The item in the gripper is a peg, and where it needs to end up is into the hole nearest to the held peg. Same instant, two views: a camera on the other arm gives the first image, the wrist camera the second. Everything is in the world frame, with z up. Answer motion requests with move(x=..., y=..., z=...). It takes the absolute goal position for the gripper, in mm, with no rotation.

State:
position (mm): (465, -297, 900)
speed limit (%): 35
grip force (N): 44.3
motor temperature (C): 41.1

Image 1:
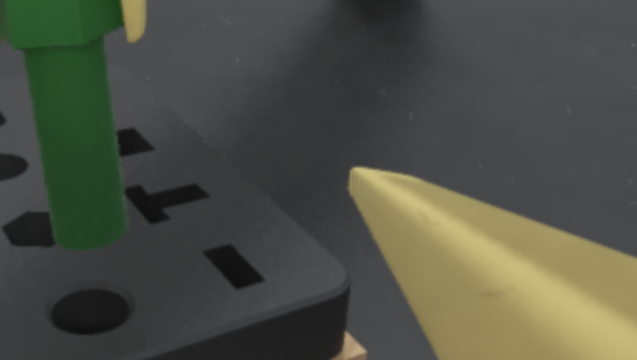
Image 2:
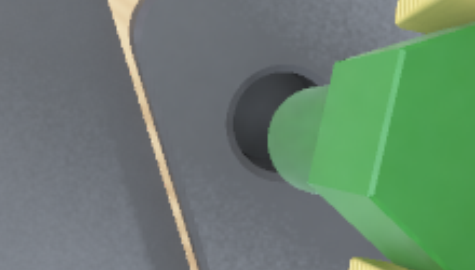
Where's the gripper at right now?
(465, -297, 900)
